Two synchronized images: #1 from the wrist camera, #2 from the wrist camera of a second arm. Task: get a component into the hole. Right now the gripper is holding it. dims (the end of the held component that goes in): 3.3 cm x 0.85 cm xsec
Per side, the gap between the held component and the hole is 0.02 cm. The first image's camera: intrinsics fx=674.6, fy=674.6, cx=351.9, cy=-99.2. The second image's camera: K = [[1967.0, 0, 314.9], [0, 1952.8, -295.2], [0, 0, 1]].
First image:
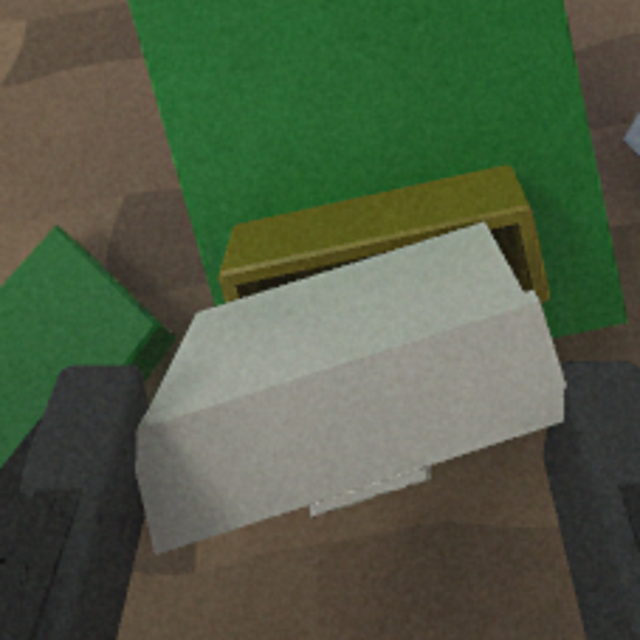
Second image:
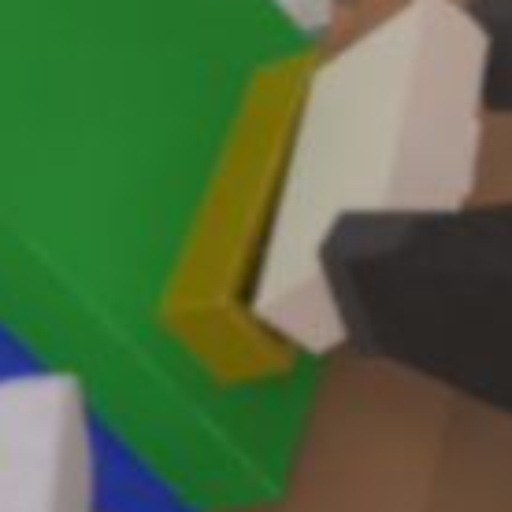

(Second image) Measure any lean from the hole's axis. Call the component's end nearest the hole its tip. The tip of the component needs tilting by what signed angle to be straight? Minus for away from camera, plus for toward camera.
+8°

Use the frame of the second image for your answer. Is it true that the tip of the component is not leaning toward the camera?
Yes

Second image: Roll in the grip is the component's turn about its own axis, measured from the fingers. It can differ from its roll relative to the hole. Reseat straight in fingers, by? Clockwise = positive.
+16°

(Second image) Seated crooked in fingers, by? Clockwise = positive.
-16°

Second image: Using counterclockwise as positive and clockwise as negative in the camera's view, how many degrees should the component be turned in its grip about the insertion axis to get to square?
-16°

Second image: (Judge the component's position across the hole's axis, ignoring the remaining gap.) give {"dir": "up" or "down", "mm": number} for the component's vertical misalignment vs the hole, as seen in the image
{"dir": "down", "mm": 0.8}

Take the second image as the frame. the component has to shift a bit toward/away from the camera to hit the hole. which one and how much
away, 3.8 mm

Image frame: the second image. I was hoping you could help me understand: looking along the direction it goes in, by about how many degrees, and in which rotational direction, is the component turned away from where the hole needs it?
3° counterclockwise

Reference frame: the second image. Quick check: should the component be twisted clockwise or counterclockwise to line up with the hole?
clockwise

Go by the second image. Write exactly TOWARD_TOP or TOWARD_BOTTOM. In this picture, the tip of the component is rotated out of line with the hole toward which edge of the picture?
TOWARD_BOTTOM

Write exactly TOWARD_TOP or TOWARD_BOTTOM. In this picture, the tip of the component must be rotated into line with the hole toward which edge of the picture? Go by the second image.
TOWARD_TOP
